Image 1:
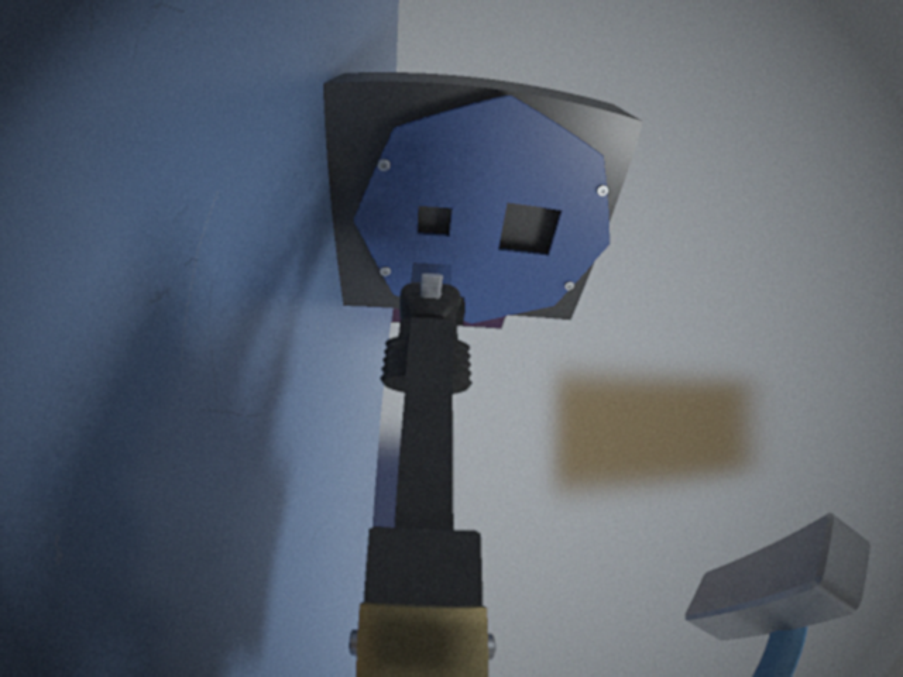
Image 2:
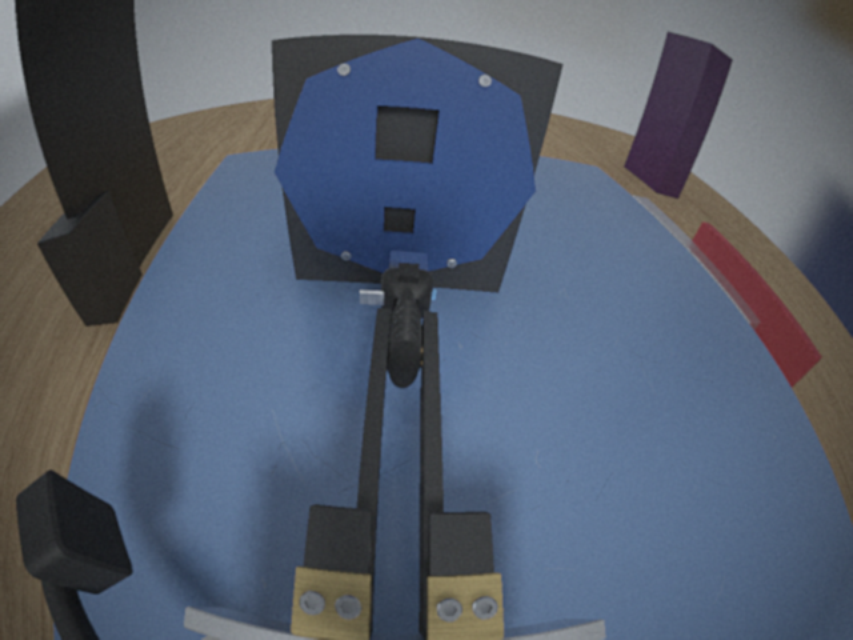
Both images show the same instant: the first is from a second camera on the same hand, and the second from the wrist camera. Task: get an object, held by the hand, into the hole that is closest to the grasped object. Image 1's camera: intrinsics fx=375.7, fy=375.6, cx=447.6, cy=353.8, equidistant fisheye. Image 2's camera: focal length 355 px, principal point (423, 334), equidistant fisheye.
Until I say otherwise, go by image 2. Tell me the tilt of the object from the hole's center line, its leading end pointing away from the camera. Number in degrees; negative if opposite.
0

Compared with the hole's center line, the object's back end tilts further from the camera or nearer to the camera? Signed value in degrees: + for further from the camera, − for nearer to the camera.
0

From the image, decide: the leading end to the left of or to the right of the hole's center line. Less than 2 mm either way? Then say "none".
right

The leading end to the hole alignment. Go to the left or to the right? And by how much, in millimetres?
6 mm left

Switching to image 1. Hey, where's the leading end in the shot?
(431, 278)

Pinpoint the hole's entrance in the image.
(434, 221)

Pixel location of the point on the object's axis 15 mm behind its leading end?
(429, 300)

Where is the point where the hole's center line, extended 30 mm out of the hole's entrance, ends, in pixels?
(432, 254)

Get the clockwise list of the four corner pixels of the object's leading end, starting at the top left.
(413, 262), (450, 264), (447, 292), (412, 290)

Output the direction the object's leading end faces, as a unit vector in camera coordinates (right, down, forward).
[0.00, -0.76, 0.66]

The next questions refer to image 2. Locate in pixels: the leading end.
(407, 265)

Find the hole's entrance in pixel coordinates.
(399, 221)

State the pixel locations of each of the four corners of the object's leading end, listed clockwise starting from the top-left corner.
(391, 250), (426, 253), (422, 279), (390, 277)

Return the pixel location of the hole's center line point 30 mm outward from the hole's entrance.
(396, 252)

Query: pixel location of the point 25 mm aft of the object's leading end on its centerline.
(406, 303)

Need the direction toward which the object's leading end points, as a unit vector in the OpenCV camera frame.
[-0.01, -0.75, 0.66]

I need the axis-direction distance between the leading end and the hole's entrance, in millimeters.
39

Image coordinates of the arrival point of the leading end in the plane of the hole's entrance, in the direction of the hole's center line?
(409, 221)

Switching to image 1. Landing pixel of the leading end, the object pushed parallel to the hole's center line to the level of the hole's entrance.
(433, 231)
